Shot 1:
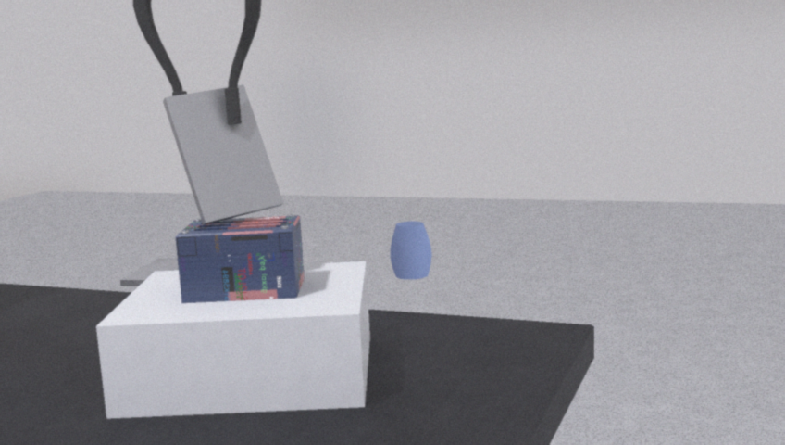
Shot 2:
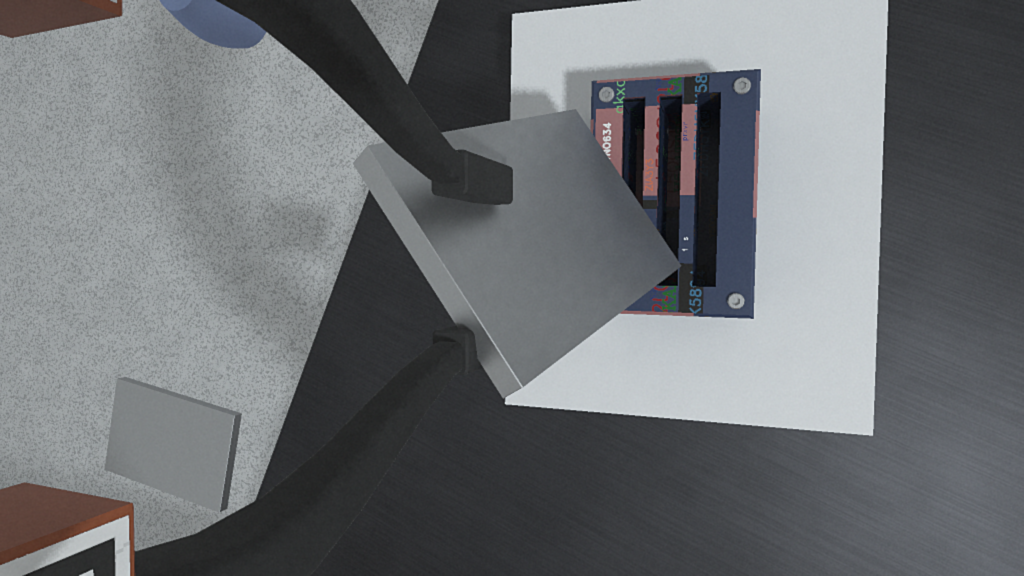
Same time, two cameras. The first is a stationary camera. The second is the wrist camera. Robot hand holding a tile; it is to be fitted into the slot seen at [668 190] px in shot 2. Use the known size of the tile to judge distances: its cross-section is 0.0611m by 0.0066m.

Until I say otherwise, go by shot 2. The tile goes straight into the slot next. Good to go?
Not yet. Tilt the tile's top 17° right and 16° toward the top of the picture, pivoting on its bottom. Roll it 33° clockwise, as seen from its top. Move the tile 15 mm right. Then push it straight in.

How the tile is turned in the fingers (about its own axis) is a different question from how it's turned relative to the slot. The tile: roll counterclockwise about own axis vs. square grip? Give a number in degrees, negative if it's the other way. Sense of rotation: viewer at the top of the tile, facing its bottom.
30
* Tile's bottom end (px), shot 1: x=244, y=214
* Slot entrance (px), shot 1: x=242, y=224
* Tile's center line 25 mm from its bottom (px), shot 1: x=233, y=181
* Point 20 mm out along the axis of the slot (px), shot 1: x=240, y=196
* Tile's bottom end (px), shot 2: x=620, y=192
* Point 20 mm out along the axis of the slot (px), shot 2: x=663, y=182
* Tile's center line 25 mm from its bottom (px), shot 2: x=584, y=207
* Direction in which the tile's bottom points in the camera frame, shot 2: [0.55, -0.30, 0.78]
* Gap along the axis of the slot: 4 mm
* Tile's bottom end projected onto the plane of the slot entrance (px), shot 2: x=622, y=193
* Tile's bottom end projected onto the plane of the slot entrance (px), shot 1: x=244, y=220
